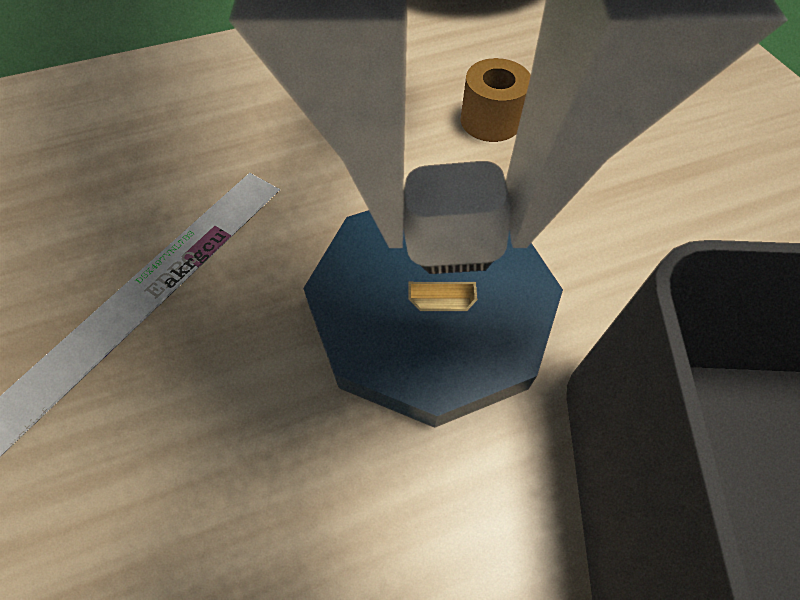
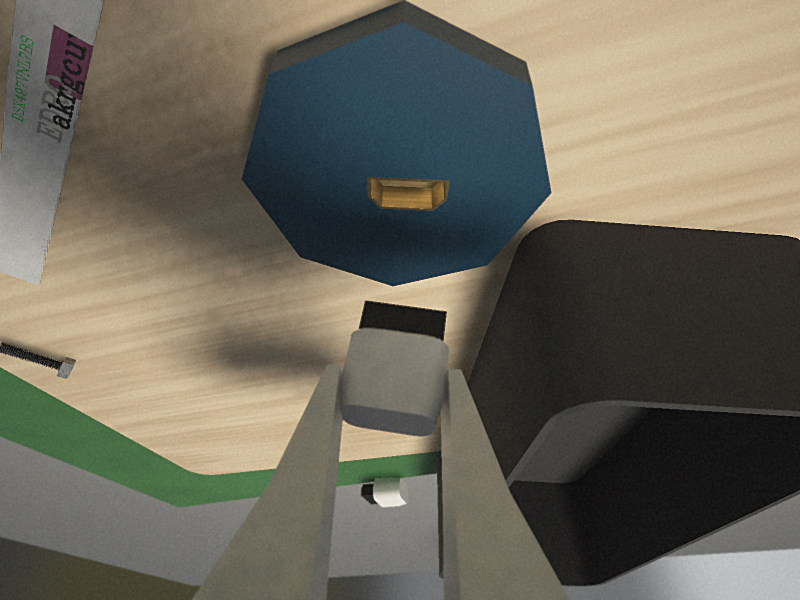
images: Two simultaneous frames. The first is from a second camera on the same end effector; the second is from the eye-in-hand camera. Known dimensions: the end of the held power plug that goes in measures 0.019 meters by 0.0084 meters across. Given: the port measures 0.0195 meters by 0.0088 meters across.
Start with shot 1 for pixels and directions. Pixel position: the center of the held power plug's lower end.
(456, 257)

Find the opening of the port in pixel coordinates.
(442, 296)

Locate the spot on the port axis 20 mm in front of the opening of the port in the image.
(448, 258)

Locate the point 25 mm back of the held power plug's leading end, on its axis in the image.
(454, 193)

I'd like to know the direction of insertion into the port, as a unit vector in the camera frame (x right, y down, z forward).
[0.00, 0.50, 0.86]

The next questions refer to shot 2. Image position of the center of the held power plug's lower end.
(405, 314)

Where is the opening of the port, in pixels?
(407, 194)

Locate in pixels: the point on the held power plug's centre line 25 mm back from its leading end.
(388, 414)

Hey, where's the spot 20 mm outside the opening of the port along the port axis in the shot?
(406, 248)

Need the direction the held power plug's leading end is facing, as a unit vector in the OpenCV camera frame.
[0.15, -0.82, 0.56]

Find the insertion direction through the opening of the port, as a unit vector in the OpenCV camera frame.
[0.03, -0.78, 0.62]

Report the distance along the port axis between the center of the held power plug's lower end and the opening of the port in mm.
33 mm

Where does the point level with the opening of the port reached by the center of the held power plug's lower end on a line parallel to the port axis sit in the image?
(407, 220)

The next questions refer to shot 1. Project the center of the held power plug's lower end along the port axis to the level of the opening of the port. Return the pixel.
(445, 321)

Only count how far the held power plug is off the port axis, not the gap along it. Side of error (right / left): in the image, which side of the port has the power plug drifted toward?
Right

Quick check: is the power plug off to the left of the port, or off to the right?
It's off to the right.

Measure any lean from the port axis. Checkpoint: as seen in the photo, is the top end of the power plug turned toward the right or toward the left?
left

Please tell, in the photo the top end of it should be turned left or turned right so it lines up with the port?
right

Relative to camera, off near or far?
Near

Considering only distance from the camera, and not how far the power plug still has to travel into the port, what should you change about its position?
Move it farther from the camera

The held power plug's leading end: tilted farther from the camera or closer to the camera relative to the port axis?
Farther
